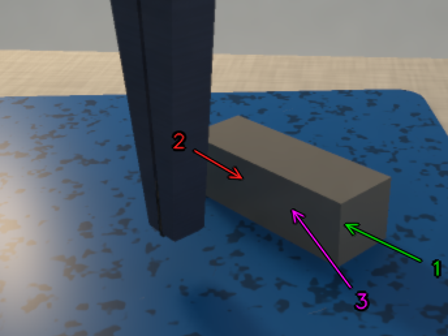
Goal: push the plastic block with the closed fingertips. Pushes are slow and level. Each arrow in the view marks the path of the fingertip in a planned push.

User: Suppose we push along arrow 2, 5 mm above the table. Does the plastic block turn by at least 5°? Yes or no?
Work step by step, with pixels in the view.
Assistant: The push goes from (194, 150) to (241, 177).
In the view, it goes mostly right.
The center of mass is at (282, 183). Projected to the push's height, it's at (282, 201).
The push's line passes through the center of mass.
Pushing right, through the center of mass, slides it with almost no turn.
Answer: No
